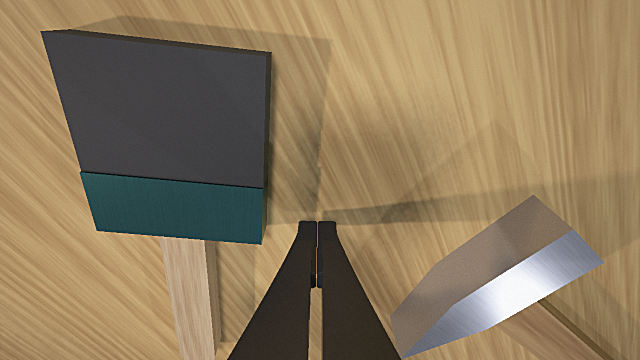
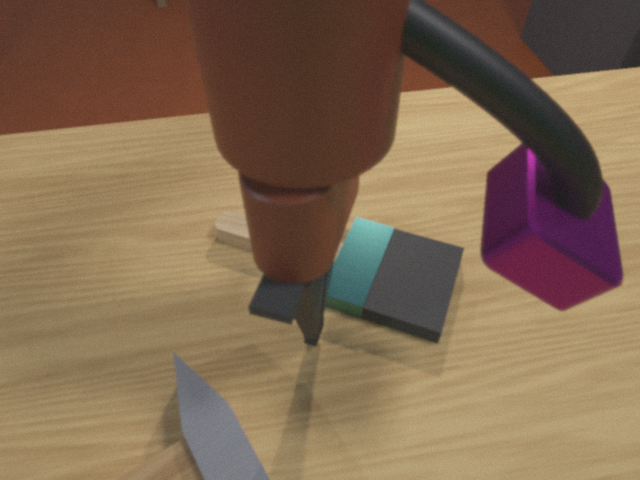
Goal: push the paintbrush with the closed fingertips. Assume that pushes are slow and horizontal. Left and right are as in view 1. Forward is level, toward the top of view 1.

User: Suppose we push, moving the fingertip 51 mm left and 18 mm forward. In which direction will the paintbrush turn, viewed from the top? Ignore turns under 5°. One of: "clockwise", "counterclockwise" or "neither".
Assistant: counterclockwise
